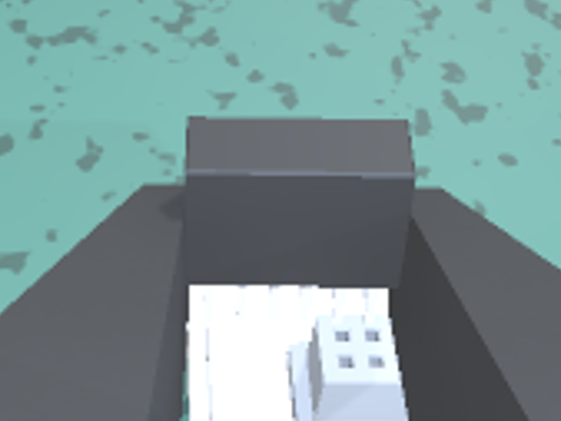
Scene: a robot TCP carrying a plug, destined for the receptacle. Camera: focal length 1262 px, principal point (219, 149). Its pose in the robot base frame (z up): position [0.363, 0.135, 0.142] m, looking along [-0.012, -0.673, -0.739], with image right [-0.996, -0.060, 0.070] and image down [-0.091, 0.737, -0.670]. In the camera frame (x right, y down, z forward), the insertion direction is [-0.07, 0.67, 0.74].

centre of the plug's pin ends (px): (288, 306)
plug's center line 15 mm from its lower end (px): (294, 214)
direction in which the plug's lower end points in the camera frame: [0.00, 0.72, 0.70]
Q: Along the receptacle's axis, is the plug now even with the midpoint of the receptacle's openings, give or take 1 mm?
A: no
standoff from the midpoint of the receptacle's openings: 7 mm
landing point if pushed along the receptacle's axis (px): (281, 342)
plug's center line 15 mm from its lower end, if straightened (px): (305, 221)
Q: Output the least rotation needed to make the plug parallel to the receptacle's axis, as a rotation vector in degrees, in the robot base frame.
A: [-3, -4, 0]
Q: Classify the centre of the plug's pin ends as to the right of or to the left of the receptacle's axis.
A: left
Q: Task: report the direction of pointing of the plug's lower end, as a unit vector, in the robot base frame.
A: [-0.07, 0.06, -1.00]
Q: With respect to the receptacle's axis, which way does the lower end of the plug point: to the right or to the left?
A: right
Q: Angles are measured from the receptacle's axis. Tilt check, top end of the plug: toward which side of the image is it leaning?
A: Left
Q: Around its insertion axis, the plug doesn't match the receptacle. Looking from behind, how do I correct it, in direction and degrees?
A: Counter-clockwise by 4.4°
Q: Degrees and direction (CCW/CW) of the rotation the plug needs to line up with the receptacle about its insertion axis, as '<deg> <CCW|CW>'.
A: 4.4 CCW
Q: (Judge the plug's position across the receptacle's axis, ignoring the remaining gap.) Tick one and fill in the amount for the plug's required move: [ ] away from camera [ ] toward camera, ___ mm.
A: Away from camera, 5 mm
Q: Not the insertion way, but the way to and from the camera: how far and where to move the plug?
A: 5 mm farther from the camera
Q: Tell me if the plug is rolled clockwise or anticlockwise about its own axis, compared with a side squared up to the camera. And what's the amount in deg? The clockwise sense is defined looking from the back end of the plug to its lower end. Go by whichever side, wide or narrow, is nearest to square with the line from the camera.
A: 4.0 deg anticlockwise
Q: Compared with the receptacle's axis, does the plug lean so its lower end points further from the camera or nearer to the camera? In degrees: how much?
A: 2.3 deg nearer
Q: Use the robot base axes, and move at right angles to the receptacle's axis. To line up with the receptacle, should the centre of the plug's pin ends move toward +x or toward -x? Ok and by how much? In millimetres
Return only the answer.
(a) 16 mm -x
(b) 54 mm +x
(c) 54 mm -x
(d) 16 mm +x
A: a
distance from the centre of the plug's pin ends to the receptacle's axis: 16 mm
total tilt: 5.3 deg
